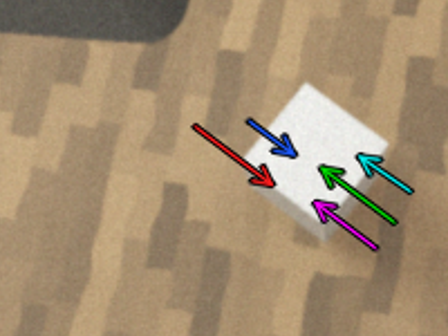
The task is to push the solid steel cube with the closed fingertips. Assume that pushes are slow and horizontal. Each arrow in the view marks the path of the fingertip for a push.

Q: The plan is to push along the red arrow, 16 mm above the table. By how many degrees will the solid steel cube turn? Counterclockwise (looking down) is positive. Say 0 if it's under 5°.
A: 25
